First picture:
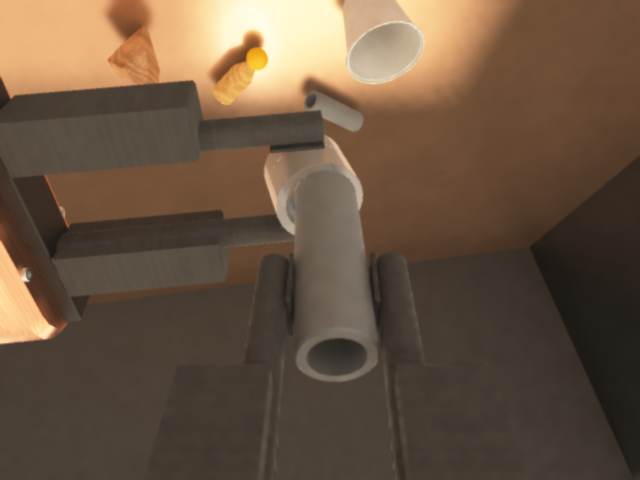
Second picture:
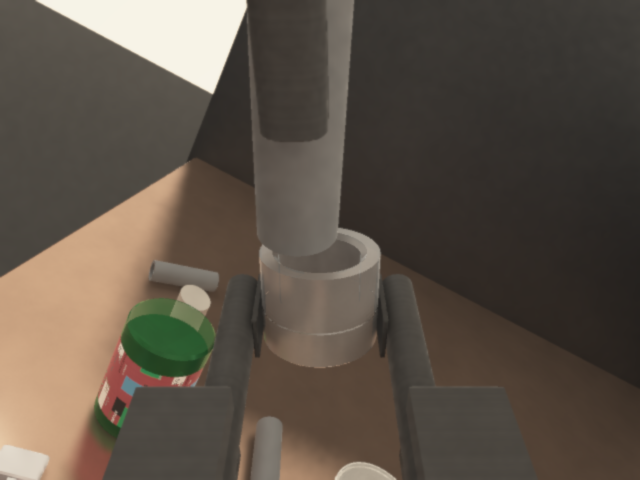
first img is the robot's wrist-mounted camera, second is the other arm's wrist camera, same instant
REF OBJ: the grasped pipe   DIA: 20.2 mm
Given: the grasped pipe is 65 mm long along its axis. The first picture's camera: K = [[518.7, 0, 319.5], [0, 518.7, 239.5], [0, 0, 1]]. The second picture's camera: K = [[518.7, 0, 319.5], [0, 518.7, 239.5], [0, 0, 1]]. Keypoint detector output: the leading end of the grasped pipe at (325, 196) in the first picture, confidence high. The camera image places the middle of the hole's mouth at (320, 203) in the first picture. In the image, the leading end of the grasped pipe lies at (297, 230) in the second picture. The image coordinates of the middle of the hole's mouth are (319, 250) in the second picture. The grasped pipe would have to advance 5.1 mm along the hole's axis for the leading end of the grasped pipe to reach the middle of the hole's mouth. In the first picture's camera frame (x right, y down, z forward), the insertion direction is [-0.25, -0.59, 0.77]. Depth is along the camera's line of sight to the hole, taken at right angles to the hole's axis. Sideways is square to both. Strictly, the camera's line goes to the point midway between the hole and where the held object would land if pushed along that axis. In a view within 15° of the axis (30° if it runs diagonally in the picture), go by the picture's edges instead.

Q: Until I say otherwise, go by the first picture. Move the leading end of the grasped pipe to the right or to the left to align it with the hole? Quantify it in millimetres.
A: 2.5 mm left

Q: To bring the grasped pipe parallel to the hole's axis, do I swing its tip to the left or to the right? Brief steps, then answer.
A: Tip at (325, 196)
50 mm back along its center line: (333, 309)
If it were straight, that would be at (375, 298)
The difference has a component of 42.7 px to the left
At about 3.91 px/mm, that's 42.7 / 3.91 = 10.9 mm
Its back end leans asin(10.9 / 50) = 13° that way, so its tip points to the right
Answer: Left

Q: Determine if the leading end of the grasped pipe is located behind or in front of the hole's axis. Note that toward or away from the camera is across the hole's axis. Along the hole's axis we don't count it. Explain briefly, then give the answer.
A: The first picture: tip at (325, 196), hole at (320, 203)
The second picture: tip at (297, 230), hole at (319, 250)
Let g be the gap along the axis, d the offset away from the first picture's camera, and s the offset to the right in the first picture
s ≈ 2.5 mm
In the first picture it looks -1.2 mm out along the axis: 0.58 g + 0.81 d - 0.01 s = -1.2
In the second picture it looks 4.9 mm out along the axis: 0.9 g + 0.14 d + 0.42 s = 4.9
Solving: g = 5.1 mm, d = -5.1 mm
Answer: In front

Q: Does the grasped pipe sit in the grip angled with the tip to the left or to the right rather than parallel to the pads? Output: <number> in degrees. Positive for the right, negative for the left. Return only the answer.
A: -3

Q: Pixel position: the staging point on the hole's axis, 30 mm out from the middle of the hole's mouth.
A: (345, 256)

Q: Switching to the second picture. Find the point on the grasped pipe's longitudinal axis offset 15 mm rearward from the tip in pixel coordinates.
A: (298, 179)

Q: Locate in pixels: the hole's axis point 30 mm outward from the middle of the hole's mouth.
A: (319, 132)

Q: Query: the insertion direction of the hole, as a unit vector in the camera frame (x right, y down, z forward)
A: [0.00, 0.91, 0.42]

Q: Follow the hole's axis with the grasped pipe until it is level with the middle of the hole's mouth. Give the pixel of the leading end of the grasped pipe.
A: (297, 249)

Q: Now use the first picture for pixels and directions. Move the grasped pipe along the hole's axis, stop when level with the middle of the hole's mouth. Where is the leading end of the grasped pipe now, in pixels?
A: (321, 188)

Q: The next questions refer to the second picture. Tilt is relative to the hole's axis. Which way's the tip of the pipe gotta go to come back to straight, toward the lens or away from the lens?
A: Toward
